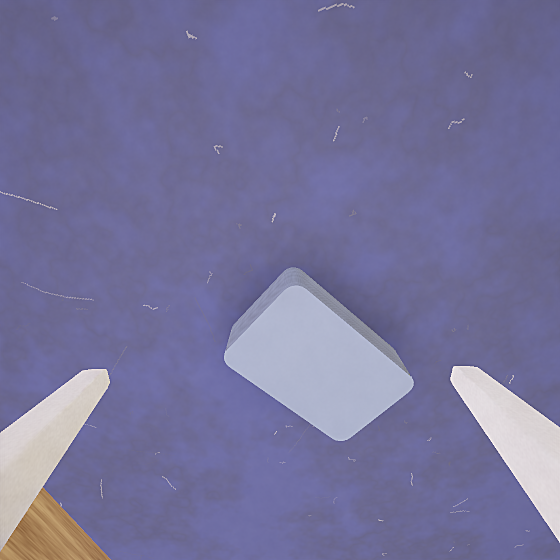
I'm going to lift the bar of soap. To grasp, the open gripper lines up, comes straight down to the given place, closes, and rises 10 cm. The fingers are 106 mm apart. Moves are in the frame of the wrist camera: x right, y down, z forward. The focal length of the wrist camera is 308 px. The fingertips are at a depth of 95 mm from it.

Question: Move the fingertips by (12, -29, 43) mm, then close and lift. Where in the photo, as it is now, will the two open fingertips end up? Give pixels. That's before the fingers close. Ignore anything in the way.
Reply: (189, 281) and (425, 279)

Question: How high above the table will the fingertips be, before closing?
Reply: 29 mm

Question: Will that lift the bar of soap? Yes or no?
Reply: No
